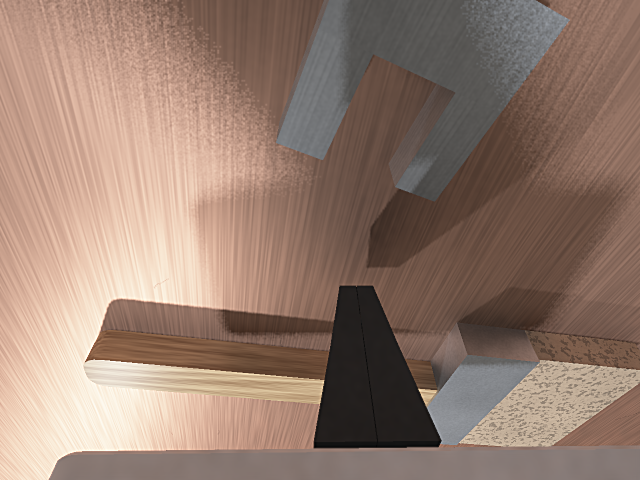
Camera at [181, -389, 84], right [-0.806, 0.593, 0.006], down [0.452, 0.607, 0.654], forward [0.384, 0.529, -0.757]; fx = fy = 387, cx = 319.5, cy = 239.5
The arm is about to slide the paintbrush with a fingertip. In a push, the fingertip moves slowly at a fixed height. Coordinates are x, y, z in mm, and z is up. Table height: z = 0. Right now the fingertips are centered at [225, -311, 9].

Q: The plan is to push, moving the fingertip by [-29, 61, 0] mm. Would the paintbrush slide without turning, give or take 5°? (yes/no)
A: no

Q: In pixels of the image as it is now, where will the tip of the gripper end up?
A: [517, 360]

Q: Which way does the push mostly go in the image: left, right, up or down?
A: right
